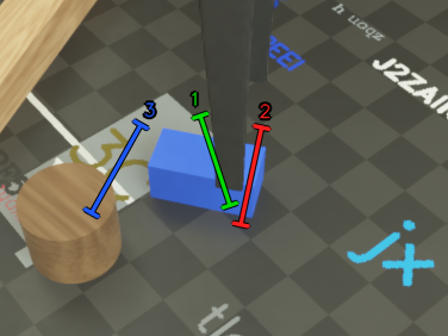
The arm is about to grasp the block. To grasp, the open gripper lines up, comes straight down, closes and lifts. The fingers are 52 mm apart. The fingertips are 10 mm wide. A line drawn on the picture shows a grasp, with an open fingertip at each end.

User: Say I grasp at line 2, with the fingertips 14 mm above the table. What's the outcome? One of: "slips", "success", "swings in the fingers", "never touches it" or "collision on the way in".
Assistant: success
